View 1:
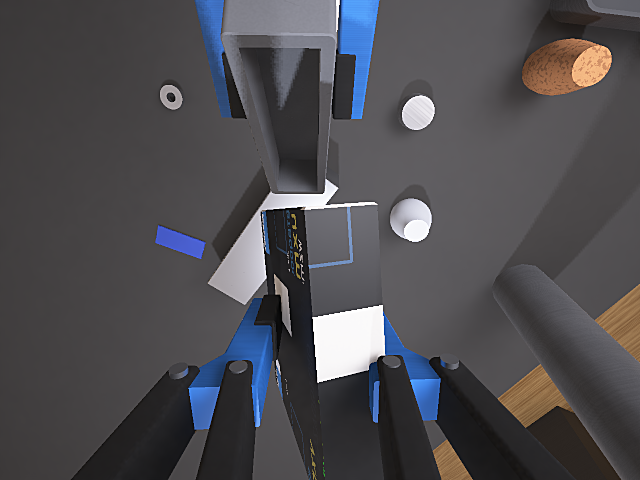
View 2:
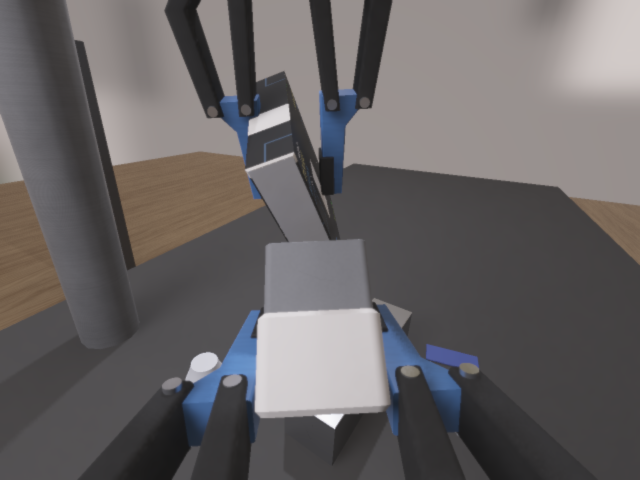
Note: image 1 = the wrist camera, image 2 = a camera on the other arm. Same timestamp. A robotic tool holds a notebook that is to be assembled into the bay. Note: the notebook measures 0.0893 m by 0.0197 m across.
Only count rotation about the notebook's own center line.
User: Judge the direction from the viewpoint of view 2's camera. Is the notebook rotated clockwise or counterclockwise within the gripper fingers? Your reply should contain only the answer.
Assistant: counterclockwise
